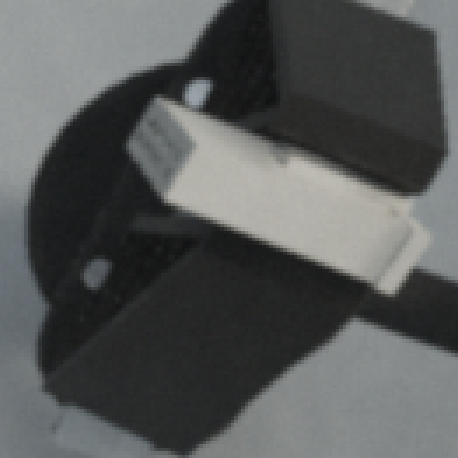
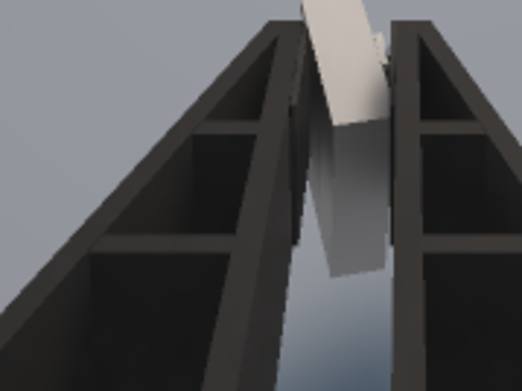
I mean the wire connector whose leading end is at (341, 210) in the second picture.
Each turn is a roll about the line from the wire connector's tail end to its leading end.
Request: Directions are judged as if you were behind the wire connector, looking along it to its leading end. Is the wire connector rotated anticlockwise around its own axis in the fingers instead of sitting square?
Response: yes
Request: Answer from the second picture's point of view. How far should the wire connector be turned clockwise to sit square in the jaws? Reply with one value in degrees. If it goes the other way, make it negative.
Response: 14
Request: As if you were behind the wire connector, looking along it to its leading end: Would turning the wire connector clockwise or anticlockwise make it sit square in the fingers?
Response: clockwise
